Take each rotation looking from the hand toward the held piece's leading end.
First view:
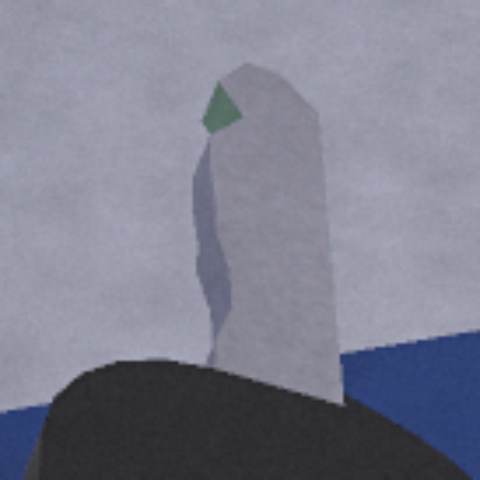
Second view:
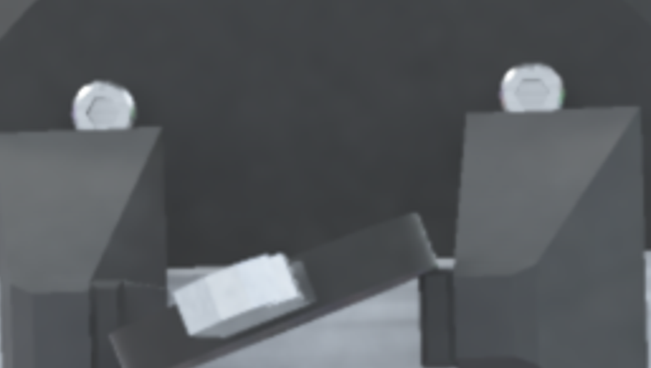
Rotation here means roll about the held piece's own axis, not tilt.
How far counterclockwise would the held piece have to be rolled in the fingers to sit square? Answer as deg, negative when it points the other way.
20
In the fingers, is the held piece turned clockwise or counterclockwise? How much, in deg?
Clockwise, 20°
